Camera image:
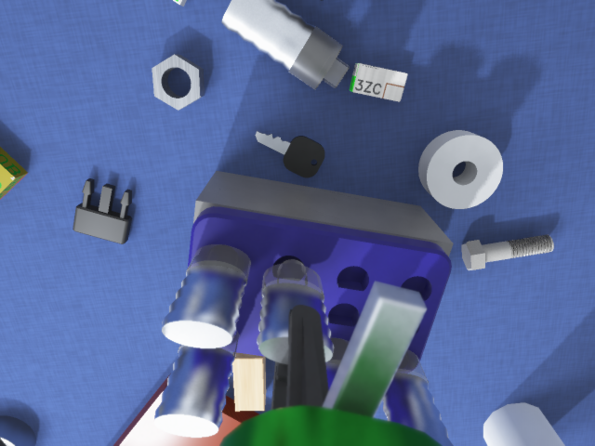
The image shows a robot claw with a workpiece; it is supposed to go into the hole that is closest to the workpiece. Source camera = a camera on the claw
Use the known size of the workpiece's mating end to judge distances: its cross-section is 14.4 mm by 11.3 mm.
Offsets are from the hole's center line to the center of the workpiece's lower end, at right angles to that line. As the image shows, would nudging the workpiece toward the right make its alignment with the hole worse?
Yes

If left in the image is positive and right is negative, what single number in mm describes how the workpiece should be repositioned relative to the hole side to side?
+1.6 mm

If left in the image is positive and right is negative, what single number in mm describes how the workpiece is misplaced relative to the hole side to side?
-1.6 mm

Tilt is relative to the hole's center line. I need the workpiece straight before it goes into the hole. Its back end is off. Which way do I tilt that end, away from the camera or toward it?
Away from the camera.
